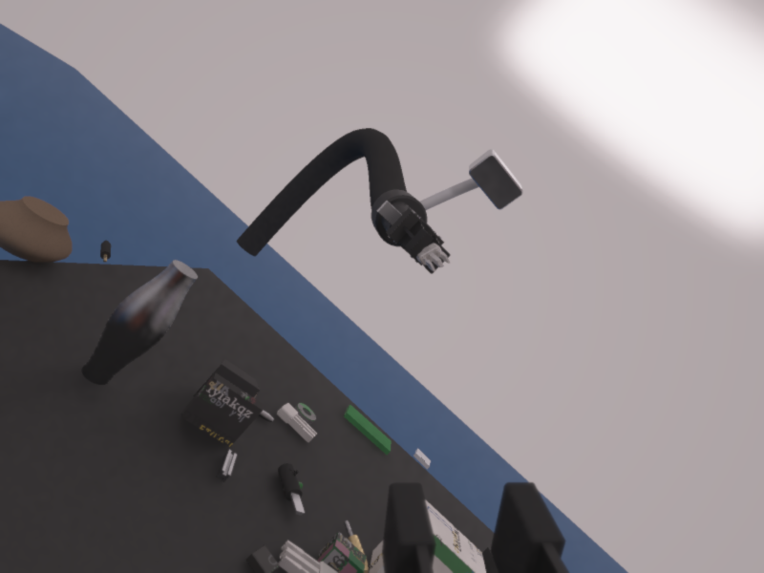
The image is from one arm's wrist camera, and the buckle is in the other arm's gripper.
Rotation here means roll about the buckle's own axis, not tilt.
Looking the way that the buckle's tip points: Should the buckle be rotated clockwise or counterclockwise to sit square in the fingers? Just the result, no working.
clockwise

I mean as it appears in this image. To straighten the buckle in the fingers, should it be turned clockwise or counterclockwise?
counterclockwise

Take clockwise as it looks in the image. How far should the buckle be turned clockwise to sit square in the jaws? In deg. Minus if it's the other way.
-19
